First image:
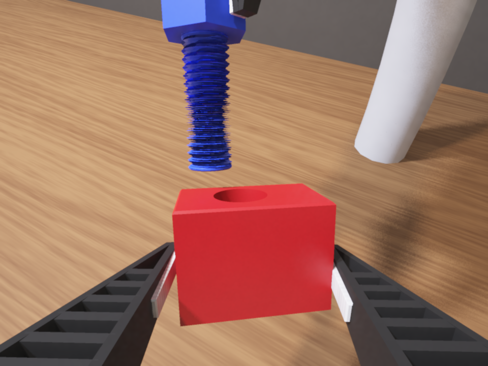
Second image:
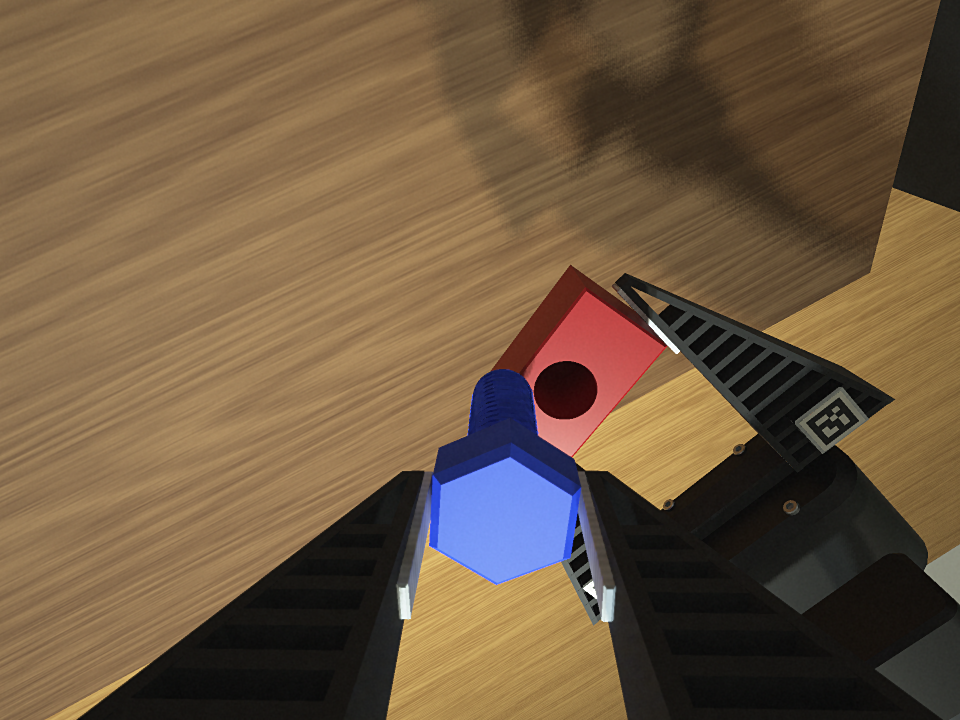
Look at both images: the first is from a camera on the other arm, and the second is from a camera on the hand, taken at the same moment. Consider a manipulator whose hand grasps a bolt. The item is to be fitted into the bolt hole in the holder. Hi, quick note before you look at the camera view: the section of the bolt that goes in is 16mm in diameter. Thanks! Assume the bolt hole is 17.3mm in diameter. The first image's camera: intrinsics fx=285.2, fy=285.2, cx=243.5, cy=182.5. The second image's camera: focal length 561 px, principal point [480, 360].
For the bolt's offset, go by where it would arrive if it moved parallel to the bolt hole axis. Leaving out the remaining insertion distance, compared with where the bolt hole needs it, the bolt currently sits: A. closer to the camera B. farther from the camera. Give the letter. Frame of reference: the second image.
A
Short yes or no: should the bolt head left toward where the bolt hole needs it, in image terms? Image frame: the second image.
No
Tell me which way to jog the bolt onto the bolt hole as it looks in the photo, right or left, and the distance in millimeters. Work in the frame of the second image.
Right, 16.7 millimeters
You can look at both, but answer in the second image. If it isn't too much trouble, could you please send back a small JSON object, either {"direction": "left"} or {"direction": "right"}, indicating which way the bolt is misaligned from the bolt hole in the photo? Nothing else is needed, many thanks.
{"direction": "left"}
